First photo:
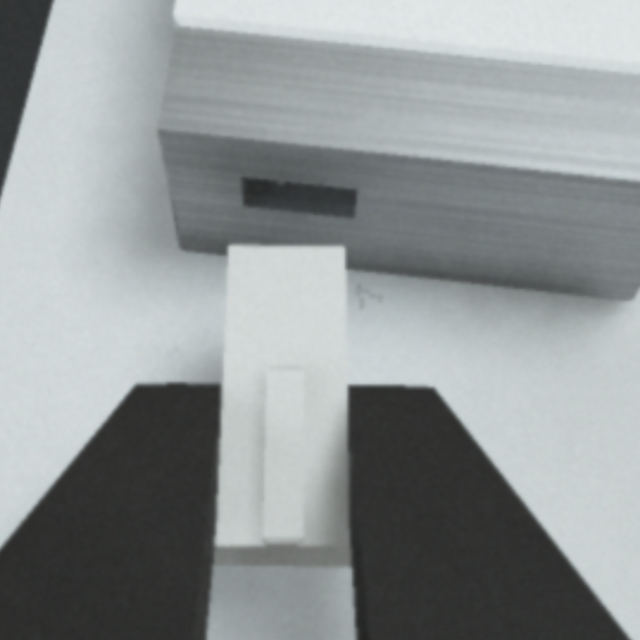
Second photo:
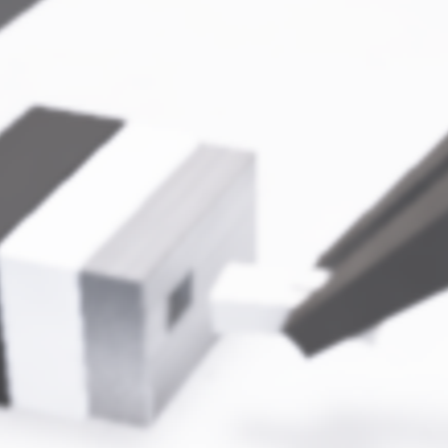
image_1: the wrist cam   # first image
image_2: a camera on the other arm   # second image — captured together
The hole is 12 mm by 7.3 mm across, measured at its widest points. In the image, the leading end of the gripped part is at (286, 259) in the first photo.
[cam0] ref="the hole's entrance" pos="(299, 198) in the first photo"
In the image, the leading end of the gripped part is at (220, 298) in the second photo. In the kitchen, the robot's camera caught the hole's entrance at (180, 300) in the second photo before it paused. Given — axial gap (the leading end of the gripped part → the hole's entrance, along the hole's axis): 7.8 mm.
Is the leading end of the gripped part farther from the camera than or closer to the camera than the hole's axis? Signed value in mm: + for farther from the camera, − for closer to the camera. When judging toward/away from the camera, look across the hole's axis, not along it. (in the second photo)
-1.5
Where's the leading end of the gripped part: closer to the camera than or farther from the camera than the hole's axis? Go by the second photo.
Closer
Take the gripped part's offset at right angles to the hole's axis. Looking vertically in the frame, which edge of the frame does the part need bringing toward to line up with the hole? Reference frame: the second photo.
The bottom edge
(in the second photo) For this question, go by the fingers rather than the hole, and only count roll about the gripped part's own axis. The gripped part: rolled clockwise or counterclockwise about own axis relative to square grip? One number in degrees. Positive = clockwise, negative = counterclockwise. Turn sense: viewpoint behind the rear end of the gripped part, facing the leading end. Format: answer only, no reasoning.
0
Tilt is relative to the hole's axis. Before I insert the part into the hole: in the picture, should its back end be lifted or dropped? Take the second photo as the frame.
Dropped
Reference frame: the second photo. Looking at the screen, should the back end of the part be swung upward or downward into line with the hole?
downward
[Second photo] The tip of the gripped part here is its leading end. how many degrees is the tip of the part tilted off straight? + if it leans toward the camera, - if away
+3°
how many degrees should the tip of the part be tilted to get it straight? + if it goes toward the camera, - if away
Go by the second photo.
-3°
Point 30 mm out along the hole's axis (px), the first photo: (260, 491)
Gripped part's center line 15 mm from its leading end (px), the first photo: (284, 405)
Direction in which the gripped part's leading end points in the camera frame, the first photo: [0.00, -0.83, 0.56]
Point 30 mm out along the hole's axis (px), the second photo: (342, 332)
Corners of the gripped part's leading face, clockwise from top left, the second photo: (228, 265), (230, 299), (213, 331), (209, 297)
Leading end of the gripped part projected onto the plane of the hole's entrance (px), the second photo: (179, 290)
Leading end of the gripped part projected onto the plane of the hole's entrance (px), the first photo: (296, 188)
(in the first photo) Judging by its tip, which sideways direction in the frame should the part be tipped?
Right
